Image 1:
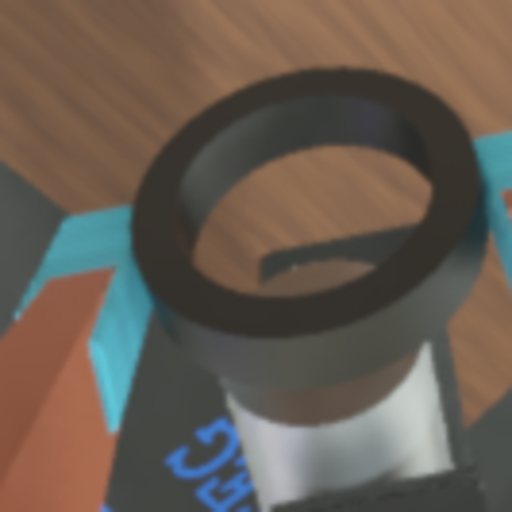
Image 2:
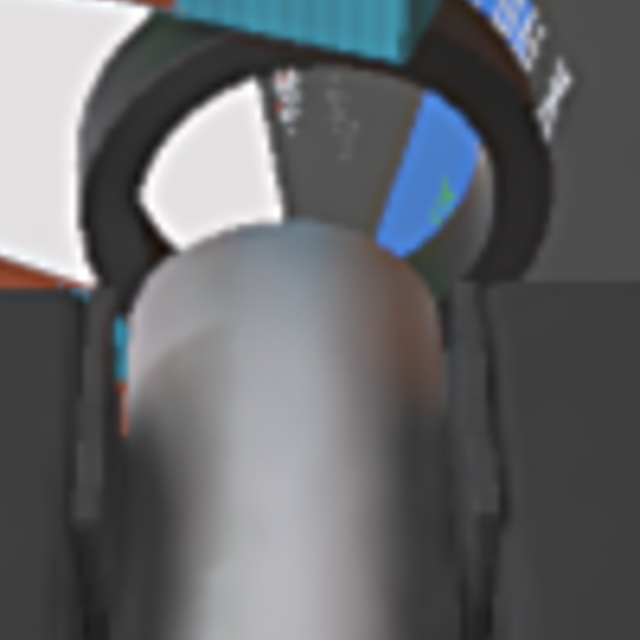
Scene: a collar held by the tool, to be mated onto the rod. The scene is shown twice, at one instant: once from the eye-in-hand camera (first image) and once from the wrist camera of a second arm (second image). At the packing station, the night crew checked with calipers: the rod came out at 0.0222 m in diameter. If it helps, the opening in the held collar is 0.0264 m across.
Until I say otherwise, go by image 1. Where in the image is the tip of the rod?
(320, 338)
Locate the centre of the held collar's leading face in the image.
(318, 239)
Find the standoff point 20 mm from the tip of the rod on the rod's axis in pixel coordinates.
(285, 195)
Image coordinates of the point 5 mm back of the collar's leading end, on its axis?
(308, 206)
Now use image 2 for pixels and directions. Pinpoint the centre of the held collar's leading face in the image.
(317, 215)
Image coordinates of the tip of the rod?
(285, 339)
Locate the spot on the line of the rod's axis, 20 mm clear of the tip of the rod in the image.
(284, 162)
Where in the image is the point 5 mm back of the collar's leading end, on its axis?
(310, 175)
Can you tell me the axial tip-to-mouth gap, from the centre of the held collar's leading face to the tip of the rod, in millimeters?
11.3
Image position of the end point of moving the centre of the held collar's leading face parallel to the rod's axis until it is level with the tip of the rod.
(319, 318)
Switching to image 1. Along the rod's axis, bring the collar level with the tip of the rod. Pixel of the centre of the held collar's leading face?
(336, 317)
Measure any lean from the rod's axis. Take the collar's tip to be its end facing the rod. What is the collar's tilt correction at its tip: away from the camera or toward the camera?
The tip needs 5° toward the camera.
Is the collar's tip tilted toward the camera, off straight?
No.
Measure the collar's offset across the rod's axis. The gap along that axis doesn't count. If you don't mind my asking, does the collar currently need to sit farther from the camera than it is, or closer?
closer
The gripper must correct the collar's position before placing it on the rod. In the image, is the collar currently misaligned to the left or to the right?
To the right
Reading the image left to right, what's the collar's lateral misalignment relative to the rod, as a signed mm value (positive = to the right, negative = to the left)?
+2.2 mm
